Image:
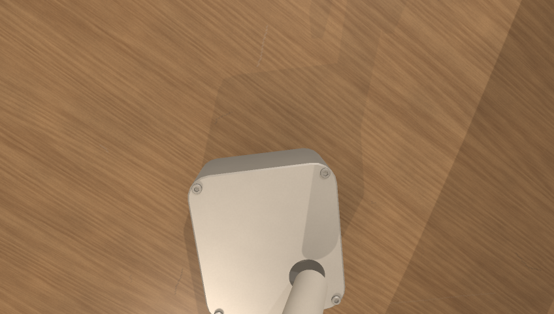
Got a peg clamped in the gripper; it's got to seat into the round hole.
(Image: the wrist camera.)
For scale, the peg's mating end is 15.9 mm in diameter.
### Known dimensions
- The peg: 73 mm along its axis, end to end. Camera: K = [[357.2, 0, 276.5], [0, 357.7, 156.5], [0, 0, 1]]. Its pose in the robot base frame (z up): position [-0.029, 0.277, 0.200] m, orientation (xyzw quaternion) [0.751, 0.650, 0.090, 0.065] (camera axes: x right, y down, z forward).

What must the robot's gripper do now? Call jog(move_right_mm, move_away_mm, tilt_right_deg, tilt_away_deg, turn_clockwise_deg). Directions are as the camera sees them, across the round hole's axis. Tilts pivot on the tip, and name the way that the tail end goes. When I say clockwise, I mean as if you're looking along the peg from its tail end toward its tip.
jog(-0.8, 2.3, 16, 7, 0)
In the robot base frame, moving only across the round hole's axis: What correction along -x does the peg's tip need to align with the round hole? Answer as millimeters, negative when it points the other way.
-2.4
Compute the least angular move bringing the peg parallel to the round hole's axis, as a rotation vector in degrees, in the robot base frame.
[-16, 5, 0]
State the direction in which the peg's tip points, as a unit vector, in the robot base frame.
[0.08, 0.28, -0.96]
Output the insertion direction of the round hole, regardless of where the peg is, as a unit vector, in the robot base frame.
[0.00, 0.00, -1.00]
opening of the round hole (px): (307, 276)
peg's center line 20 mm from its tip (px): (303, 309)
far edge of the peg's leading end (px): (314, 301)
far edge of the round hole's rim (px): (310, 291)
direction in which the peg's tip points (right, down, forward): [0.24, -0.17, 0.96]
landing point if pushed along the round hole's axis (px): (307, 271)
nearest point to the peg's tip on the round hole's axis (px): (310, 290)
